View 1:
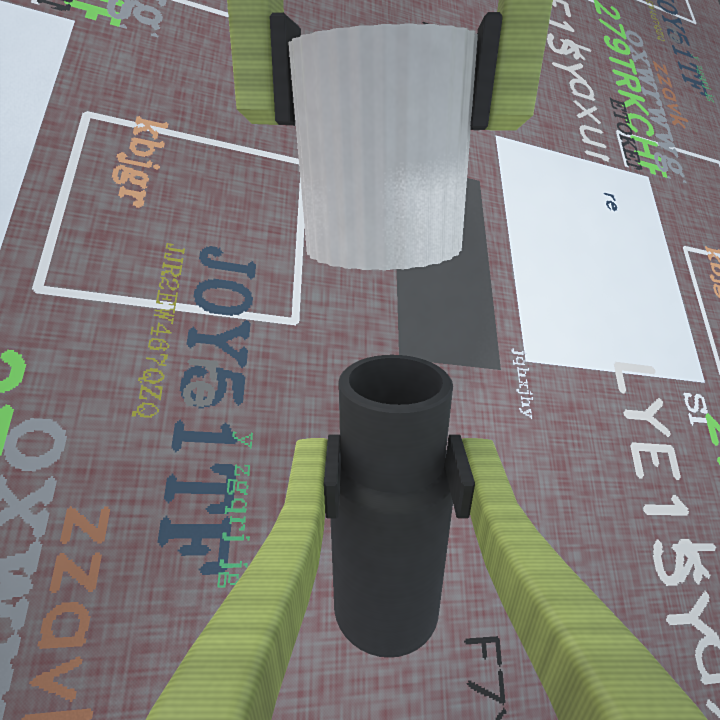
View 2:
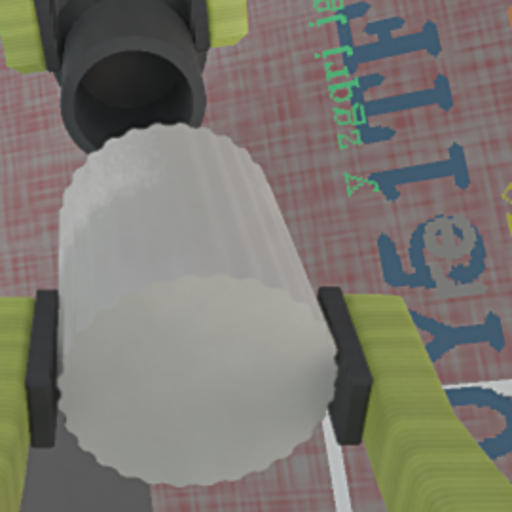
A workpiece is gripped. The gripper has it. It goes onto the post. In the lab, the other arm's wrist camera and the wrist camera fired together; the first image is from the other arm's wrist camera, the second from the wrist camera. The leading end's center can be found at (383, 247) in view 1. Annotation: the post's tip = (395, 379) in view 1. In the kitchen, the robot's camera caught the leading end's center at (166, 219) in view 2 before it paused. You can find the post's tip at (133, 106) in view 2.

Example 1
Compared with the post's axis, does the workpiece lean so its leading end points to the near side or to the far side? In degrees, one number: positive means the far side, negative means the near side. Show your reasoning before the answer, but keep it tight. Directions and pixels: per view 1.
Leading end at (383, 247)
30 mm back along its center line: (382, 48)
If it were straight, that would be at (388, 48)
The difference has a component of 0.5 px to the near side
At about 1.04 px/mm, that's 0.5 / 1.04 = 0.5 mm
Its back end leans asin(0.5 / 30) = 1° that way, so its leading end points to the far side
Answer: +1

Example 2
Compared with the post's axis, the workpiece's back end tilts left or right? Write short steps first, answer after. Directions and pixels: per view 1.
Leading end at (383, 247)
30 mm back along its center line: (382, 48)
If it were straight, that would be at (388, 48)
The difference has a component of 6.0 px left
At about 6.64 px/mm, that's 6.0 / 6.64 = 0.9 mm
Its back end leans asin(0.9 / 30) = 2° that way, so its leading end points right
Answer: left

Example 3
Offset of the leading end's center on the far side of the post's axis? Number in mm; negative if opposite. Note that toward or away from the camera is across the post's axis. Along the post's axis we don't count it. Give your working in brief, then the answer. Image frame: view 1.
View 1: leading end at (383, 247), post at (395, 379)
View 2: leading end at (166, 219), post at (133, 106)
Let g be the gap along the axis, d the offset away from view 1's camera, and s the offset to the right in view 1
s ≈ -3.1 mm
In view 1 it looks 23.7 mm out along the axis: 0.87 g + 0.49 d + 0.01 s = 23.7
In view 2 it looks 15.0 mm out along the axis: 0.44 g + 0.9 d - 0.02 s = 15.0
Solving: g = 24.7 mm, d = 4.5 mm
Answer: +4.5
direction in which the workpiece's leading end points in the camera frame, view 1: [0.03, 0.88, 0.47]
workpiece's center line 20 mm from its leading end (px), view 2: (185, 317)
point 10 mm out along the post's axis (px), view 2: (136, 137)
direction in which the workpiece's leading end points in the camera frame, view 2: [-0.05, -0.47, 0.88]
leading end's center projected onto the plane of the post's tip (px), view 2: (154, 130)
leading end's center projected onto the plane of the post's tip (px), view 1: (380, 368)

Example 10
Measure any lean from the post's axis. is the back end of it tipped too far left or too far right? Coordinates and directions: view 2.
right

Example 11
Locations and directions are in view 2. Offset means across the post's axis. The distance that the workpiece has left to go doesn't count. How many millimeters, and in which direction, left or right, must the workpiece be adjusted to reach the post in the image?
2.9 mm, left
